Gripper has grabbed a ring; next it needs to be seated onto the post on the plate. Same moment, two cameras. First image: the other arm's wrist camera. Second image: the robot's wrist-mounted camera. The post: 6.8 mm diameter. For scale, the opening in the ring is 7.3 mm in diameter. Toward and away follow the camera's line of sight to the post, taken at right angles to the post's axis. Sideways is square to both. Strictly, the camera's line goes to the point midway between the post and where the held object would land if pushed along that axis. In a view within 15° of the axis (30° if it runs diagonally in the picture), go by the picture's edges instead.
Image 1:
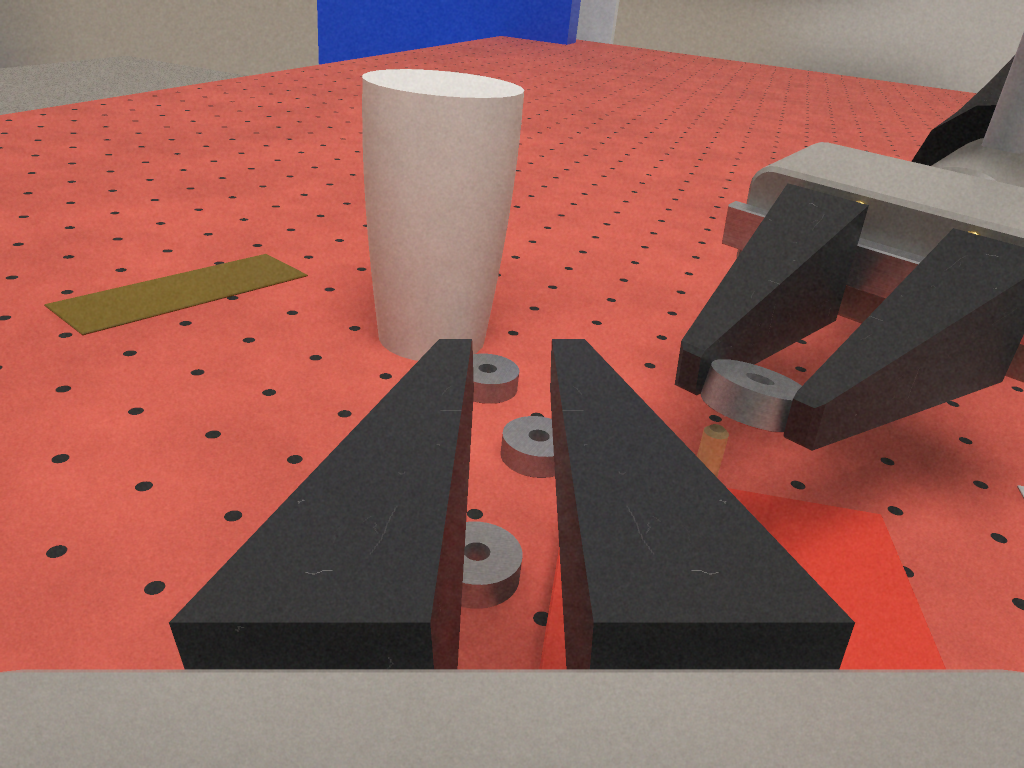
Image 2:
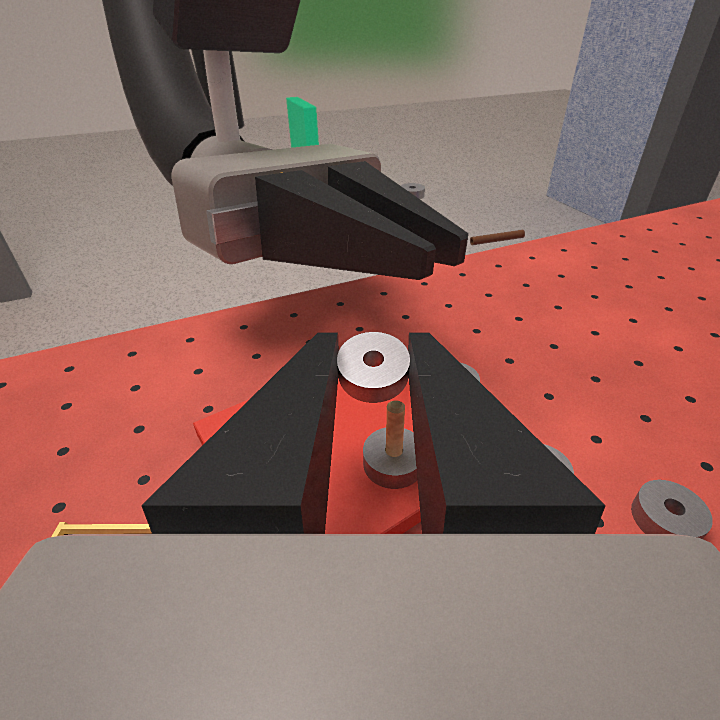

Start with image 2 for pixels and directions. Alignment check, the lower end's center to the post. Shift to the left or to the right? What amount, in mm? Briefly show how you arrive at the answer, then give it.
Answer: Lower end at (373, 374), post at (396, 404)
Gap along the axis ≈ 11.2 mm
Pushed straight on, it lands at (373, 397)
Its miss has a component of 22.7 px to the left
Scale that way ≈ 2.71 px/mm
Offset = 22.7 / 2.71 = 8.4 mm
Answer: right, 8.4 mm

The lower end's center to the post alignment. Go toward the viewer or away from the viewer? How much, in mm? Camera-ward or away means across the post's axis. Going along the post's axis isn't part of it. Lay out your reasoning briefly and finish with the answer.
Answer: Image 2: lower end at (373, 374), post at (396, 404)
Image 1: lower end at (748, 410), post at (717, 428)
Let g be the gap along the axis, d the offset away from image 2's camera, and s the offset to the right in image 2
s ≈ -8.4 mm
In image 2 it looks 10.2 mm out along the axis: 0.72 g + 0.7 d + 0.02 s = 10.2
In image 1 it looks 6.5 mm out along the axis: 0.87 g - 0.45 d + 0.21 s = 6.5
Solving: g = 11.2 mm, d = 3.3 mm
Answer: toward, 3.3 mm

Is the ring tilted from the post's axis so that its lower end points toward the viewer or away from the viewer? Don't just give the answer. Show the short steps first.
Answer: If it were straight, the ring would be seen about 49° from end-on
It's seen about 38° from end-on
Its rear end leans 49 - 38 = 11° toward the viewer, so its lower end points away from the viewer
Answer: away
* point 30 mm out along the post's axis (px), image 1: (744, 328)
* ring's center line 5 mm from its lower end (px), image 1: (754, 392)
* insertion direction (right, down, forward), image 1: [-0.09, 0.87, 0.49]
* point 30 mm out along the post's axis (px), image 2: (398, 337)
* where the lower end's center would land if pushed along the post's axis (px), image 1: (737, 446)

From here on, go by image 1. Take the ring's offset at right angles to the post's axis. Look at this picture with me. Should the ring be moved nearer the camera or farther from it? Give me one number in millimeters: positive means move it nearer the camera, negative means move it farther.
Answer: -6.5 mm

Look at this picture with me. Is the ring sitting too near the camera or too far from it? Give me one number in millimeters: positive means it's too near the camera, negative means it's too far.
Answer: +6.5 mm
